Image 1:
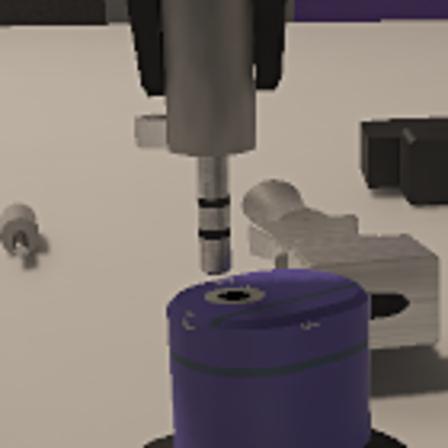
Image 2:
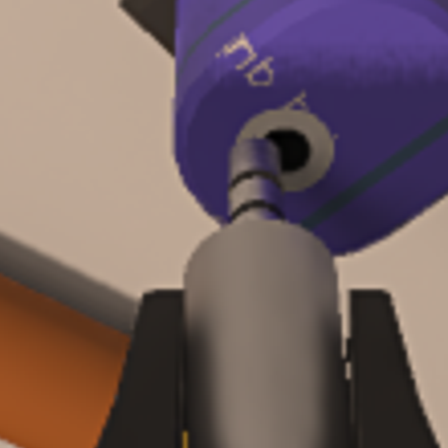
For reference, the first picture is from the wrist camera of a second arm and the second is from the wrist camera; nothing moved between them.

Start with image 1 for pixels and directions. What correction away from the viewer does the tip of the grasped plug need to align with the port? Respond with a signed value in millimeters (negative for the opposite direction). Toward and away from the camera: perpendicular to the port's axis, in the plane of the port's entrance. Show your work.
Image 1: tip at (216, 272), port at (234, 296)
Image 2: tip at (253, 154), port at (284, 150)
Let g be the gap along the axis, d the offset away from image 1's camera, and s the offset to the right in image 1
s ≈ -1.9 mm
In image 1 it looks 2.8 mm out along the axis: 0.96 g + 0.28 d = 2.8
In image 2 it looks 0.2 mm out along the axis: 0.53 g - 0.85 d - 0.06 s = 0.2
Solving: g = 2.5 mm, d = 1.5 mm
Answer: -1.5
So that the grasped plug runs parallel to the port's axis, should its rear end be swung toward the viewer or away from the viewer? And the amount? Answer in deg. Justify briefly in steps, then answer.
If it were straight, the grasped plug would be seen about 75° from end-on
It's seen about 73° from end-on
Its rear end leans 75 - 73 = 2° toward the viewer, so its tip points away from the viewer
Answer: 2° away
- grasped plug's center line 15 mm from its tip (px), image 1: (211, 138)
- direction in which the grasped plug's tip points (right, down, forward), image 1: [0.03, 0.95, 0.31]
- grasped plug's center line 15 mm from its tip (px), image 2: (261, 291)
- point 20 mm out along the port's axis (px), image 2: (291, 324)
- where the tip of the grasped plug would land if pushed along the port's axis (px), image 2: (253, 135)
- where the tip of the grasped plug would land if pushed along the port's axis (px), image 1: (217, 293)
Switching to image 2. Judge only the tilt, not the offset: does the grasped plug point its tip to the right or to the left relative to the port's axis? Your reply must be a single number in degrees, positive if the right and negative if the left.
-1
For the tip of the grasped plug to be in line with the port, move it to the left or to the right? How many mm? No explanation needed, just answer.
2.0 mm right
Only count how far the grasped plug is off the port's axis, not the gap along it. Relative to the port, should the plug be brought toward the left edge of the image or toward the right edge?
It should be brought toward the right edge.
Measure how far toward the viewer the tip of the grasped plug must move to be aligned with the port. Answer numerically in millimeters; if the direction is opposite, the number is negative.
-1.3
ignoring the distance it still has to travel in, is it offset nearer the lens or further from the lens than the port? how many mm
nearer the lens, 1.3 mm
